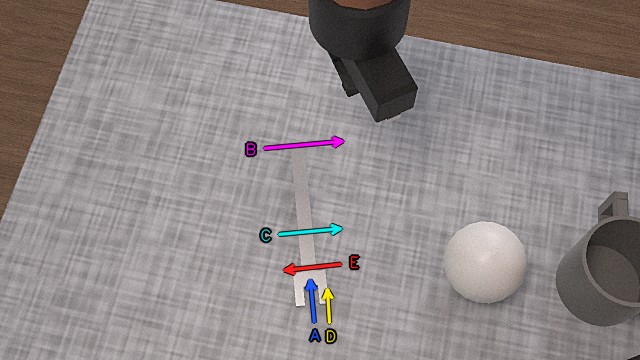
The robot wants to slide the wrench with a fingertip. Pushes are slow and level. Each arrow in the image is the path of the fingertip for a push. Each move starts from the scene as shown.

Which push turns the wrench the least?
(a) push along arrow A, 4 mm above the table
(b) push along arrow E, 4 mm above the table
(a)
